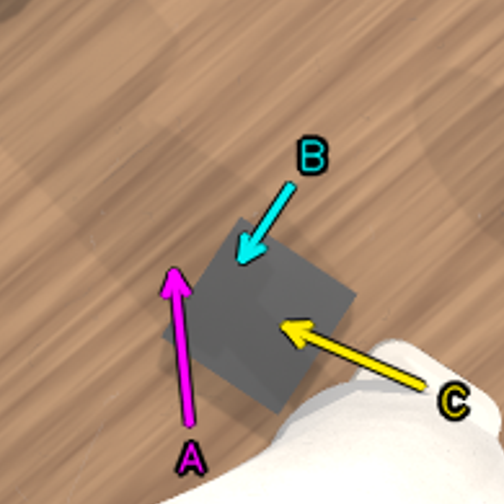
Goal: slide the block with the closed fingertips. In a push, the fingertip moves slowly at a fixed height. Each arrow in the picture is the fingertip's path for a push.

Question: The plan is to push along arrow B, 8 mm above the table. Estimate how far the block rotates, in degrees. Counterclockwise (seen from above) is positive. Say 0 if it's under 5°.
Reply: 18
